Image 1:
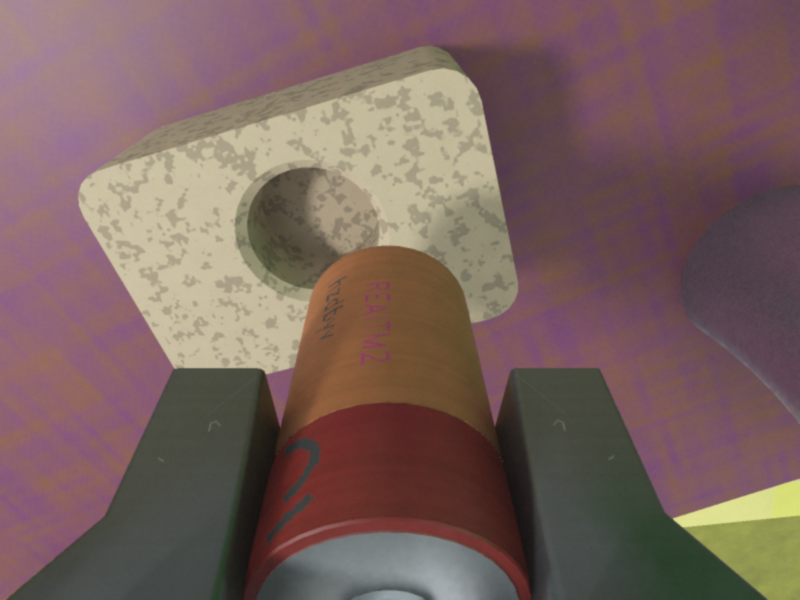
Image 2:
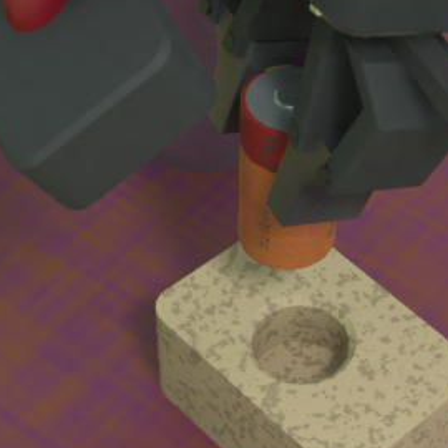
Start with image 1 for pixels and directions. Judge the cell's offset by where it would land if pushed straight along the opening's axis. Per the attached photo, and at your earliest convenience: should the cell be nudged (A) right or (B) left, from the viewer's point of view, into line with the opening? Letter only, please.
B
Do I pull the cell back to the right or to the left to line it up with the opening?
left
